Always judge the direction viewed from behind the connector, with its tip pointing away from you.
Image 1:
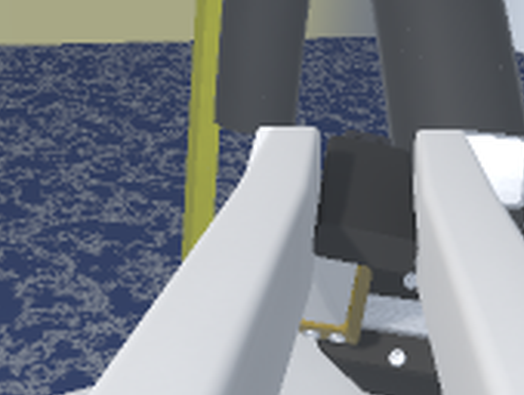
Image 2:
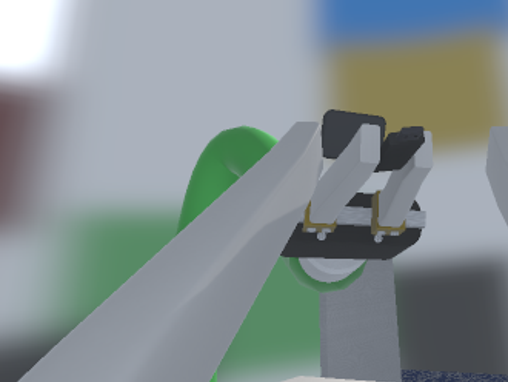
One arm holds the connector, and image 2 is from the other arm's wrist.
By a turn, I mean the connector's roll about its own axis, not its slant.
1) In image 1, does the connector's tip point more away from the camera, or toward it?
Away
